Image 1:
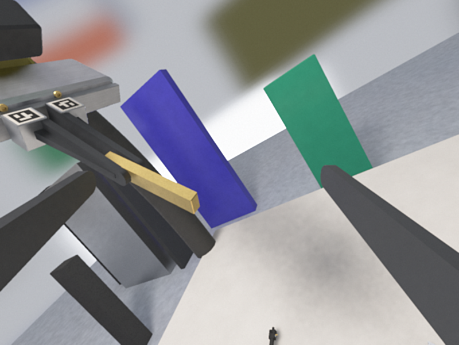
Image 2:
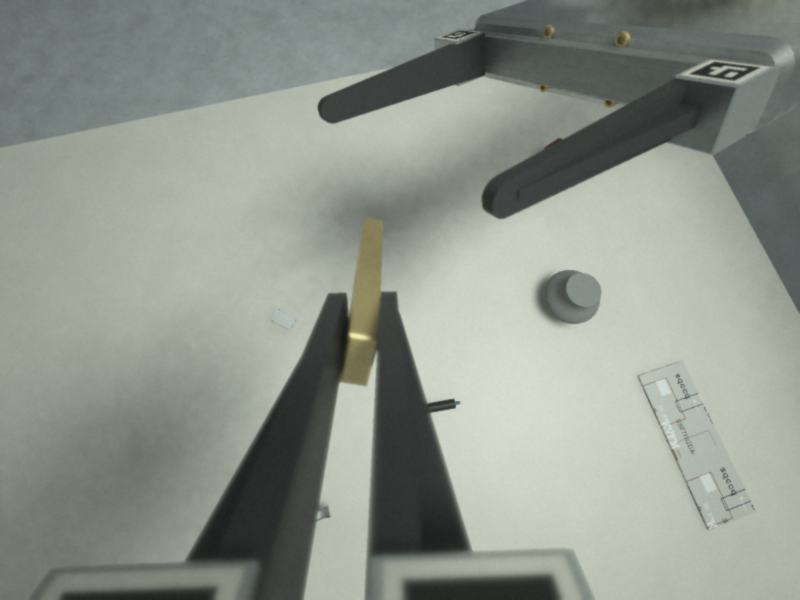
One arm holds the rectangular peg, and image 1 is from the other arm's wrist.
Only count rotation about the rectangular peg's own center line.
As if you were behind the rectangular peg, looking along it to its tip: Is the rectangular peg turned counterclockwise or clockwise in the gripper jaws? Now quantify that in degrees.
clockwise, 13.8°

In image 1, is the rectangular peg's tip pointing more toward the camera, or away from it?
toward

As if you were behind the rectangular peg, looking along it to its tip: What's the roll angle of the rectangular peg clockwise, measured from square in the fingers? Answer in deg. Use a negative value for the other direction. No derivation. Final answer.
+13.8
